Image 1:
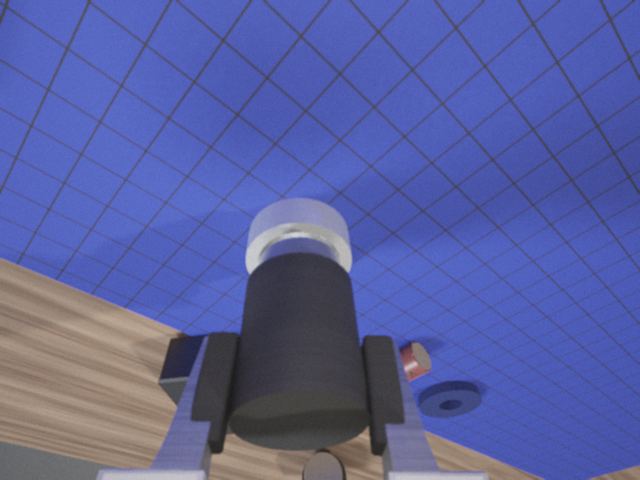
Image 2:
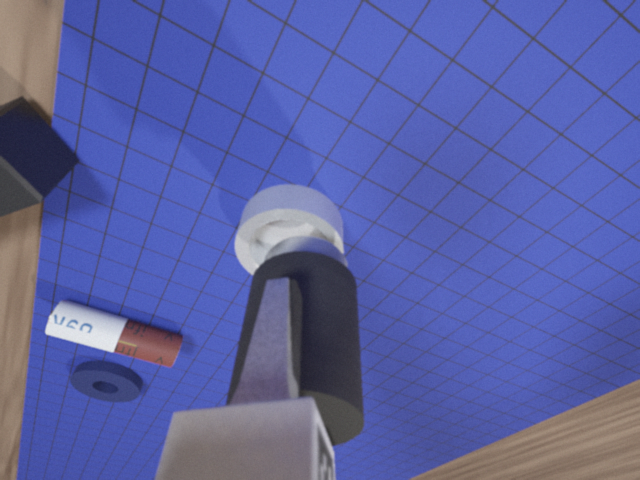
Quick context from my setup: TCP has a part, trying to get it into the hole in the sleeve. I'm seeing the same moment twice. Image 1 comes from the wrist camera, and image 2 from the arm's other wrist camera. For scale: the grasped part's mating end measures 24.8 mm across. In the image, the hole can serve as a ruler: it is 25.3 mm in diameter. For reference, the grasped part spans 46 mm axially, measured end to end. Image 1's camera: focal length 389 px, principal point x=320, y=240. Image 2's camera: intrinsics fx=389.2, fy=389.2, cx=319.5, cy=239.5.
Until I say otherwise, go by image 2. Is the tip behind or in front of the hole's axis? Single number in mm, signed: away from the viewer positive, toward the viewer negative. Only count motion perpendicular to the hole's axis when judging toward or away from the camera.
-1.7
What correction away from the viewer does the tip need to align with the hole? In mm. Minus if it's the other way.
1.7
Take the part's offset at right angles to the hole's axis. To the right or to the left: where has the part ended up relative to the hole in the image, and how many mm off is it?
To the right, 5.5 mm
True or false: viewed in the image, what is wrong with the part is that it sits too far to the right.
True
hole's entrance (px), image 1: x=299, y=263
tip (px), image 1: x=299, y=266
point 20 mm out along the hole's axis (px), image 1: x=299, y=314
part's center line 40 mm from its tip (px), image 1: x=300, y=396
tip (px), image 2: x=305, y=265
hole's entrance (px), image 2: x=289, y=251
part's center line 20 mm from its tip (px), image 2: x=301, y=320
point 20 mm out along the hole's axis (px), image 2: x=282, y=302
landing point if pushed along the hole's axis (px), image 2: x=307, y=249
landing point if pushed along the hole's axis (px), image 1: x=299, y=250
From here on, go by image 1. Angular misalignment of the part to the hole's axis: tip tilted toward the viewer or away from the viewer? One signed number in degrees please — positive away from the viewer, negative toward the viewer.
0.0
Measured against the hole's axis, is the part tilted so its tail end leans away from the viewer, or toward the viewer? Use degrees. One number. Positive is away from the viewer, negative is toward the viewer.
0.0
